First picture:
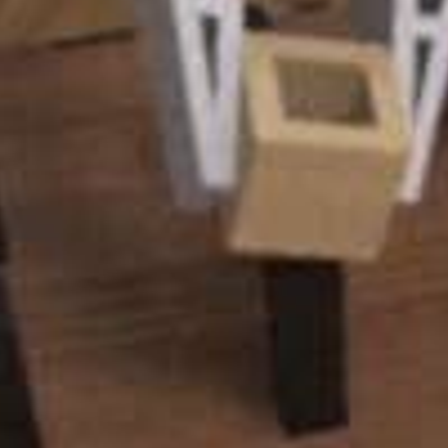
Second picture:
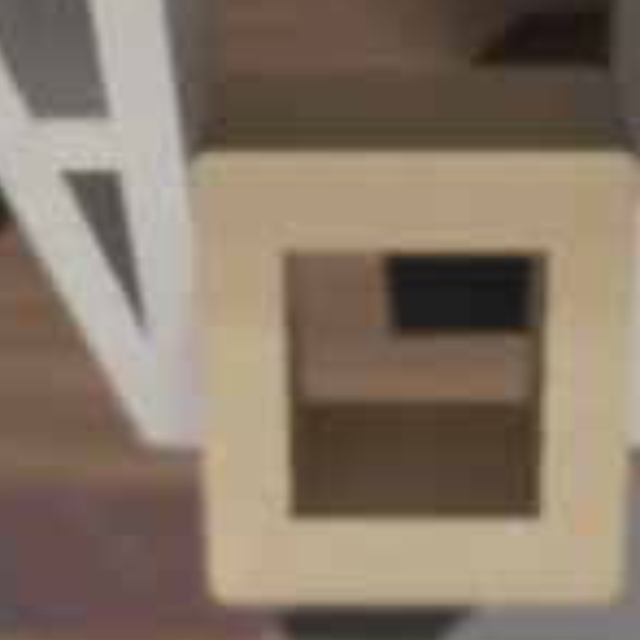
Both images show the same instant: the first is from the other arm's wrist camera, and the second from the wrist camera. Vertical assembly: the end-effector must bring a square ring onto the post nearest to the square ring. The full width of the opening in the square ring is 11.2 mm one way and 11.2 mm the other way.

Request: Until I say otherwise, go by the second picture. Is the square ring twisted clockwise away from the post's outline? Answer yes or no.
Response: Yes

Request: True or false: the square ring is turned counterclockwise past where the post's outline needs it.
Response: False

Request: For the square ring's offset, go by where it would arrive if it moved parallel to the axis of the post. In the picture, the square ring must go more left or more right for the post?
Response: More right

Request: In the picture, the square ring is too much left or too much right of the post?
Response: Too much left

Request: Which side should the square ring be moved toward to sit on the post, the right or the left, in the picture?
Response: right

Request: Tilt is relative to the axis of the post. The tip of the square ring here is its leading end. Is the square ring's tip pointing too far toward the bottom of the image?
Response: Yes

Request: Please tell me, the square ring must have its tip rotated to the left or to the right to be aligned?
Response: To the right.

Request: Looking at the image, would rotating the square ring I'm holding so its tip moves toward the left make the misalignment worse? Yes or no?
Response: Yes
